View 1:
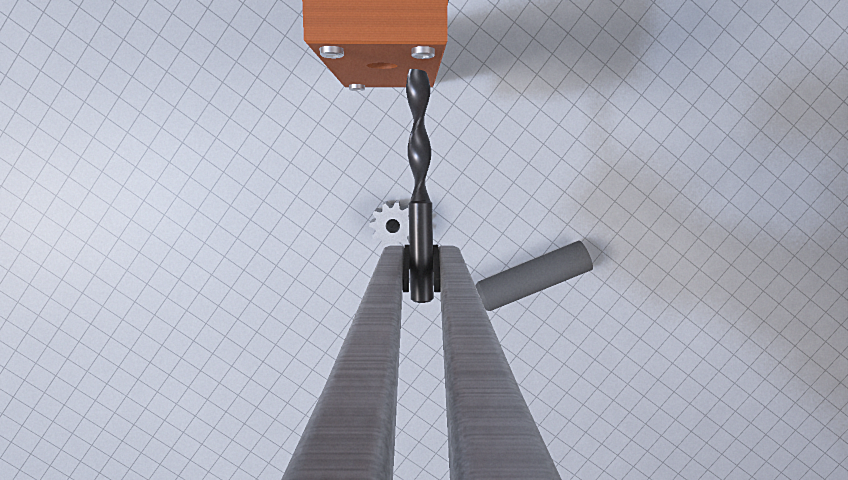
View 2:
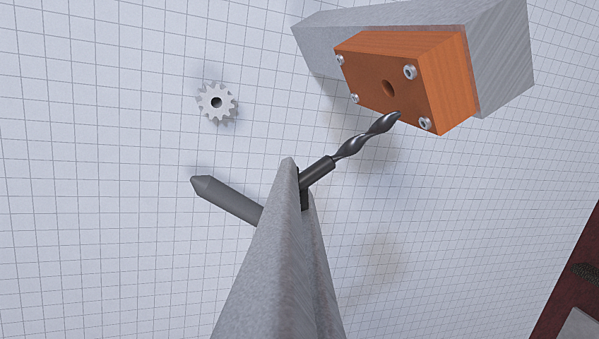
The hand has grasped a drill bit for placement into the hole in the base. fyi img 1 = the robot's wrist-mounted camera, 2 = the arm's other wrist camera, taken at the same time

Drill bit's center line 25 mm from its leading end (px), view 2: (351, 146)
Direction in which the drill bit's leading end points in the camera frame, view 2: [0.81, -0.56, 0.14]
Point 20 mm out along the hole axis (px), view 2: (349, 112)
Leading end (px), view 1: (417, 71)
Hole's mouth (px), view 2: (387, 88)
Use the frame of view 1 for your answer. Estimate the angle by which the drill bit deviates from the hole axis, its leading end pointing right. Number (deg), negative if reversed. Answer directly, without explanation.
-1
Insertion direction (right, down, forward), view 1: [0.00, -0.99, -0.17]
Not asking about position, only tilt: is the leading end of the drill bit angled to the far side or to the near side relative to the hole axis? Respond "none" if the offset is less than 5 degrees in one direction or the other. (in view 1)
none
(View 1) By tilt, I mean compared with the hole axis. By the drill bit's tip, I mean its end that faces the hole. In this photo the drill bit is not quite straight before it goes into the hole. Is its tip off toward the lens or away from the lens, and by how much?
Away from the lens, 3°
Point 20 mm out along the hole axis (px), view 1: (382, 137)
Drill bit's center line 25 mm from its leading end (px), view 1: (419, 163)
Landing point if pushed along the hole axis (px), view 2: (402, 111)
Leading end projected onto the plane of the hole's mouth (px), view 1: (417, 61)
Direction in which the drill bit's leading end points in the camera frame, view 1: [-0.02, -0.99, -0.12]
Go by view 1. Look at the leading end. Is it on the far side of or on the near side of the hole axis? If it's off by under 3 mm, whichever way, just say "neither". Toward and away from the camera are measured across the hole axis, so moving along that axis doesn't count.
Near side
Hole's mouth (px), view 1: (381, 65)
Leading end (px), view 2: (397, 114)
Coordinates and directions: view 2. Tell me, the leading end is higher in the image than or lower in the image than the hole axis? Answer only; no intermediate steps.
Lower
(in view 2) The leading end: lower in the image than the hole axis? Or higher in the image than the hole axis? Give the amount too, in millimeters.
11.6 mm lower
